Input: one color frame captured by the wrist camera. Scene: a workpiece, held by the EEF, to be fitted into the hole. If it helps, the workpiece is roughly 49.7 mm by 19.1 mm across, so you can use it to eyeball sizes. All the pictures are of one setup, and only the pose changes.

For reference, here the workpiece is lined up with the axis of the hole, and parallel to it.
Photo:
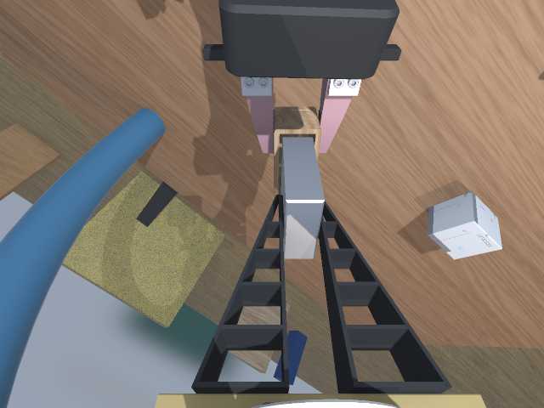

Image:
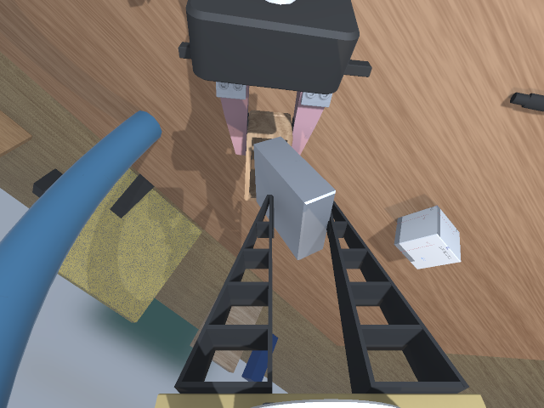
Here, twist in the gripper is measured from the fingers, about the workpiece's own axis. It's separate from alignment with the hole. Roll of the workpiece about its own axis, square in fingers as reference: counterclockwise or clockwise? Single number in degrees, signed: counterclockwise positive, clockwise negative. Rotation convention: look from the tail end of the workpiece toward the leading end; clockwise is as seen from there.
-0.2
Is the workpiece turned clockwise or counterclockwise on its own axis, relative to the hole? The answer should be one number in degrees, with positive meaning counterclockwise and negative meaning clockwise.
5.5
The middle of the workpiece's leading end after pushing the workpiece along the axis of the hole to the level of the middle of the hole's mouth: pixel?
(267, 166)
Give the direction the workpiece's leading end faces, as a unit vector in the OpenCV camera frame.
[-0.47, -0.63, 0.62]

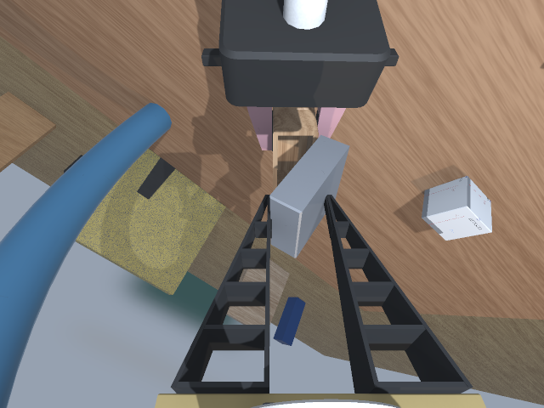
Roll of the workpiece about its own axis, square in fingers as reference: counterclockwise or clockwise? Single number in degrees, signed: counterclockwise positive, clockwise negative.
0.6
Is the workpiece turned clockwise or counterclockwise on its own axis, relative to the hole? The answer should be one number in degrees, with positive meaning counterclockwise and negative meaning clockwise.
0.0
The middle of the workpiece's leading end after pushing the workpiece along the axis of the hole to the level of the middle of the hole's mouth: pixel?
(327, 157)
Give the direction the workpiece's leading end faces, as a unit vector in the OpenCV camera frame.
[0.55, -0.67, 0.51]

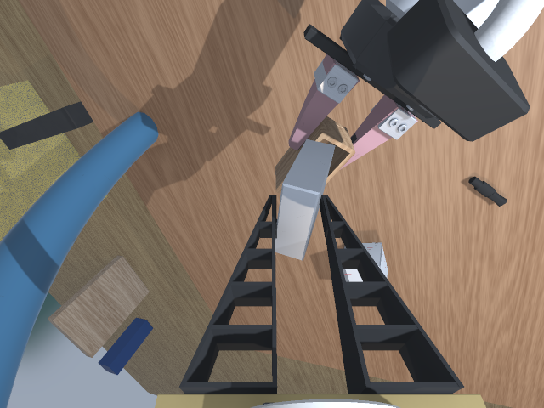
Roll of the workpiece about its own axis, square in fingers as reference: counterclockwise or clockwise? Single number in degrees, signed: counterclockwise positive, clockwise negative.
-5.9
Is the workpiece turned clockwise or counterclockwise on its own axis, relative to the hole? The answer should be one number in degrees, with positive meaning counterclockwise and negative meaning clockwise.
26.2
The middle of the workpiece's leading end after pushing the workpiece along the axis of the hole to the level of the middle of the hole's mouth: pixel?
(313, 168)
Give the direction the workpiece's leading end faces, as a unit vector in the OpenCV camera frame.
[0.30, -0.56, 0.77]

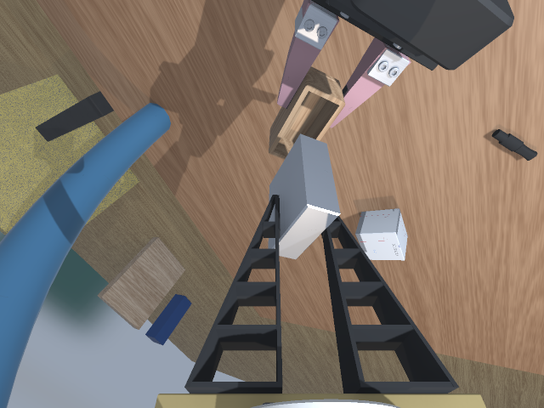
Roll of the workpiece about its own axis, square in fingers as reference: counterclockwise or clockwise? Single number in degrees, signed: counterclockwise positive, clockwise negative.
-22.9
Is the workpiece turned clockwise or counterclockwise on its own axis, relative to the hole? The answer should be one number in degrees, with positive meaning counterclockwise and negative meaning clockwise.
1.6
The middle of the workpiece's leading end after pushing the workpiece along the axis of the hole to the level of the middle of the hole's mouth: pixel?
(295, 145)
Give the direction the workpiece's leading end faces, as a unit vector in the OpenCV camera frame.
[0.01, -0.76, 0.65]

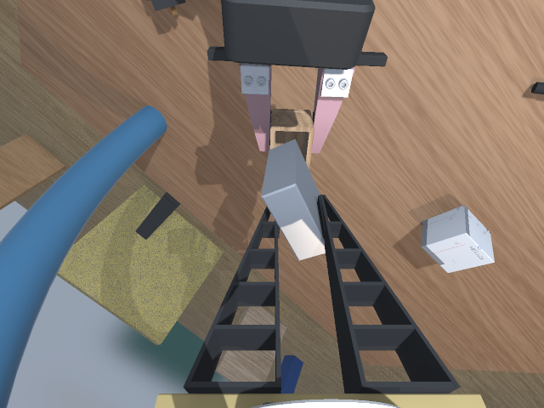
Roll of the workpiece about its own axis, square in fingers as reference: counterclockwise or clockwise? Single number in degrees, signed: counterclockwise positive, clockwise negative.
25.6
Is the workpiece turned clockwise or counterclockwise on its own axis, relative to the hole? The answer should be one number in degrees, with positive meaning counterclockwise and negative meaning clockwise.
27.3
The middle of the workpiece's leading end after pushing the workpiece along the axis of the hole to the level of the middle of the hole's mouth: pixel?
(295, 165)
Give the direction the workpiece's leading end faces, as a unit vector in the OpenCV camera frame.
[0.06, -0.57, 0.82]

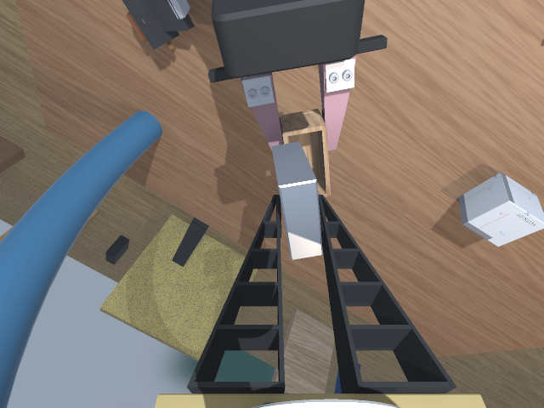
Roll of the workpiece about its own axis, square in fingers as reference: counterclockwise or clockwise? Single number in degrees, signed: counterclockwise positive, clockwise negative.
9.2
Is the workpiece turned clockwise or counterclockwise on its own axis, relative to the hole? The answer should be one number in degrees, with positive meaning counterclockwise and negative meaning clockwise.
-1.2
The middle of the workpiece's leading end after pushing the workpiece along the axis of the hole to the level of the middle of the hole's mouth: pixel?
(289, 170)
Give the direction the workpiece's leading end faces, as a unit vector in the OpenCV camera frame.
[-0.06, -0.51, 0.86]

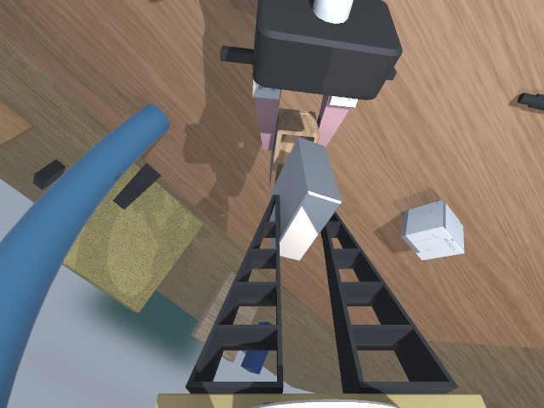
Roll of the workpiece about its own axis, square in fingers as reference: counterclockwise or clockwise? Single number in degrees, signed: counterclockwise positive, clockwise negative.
-21.4
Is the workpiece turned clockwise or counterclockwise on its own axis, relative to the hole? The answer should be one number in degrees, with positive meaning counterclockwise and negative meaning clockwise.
-15.2
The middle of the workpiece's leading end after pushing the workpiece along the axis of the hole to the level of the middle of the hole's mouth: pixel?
(294, 157)
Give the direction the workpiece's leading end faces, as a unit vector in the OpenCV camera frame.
[-0.01, -0.64, 0.76]
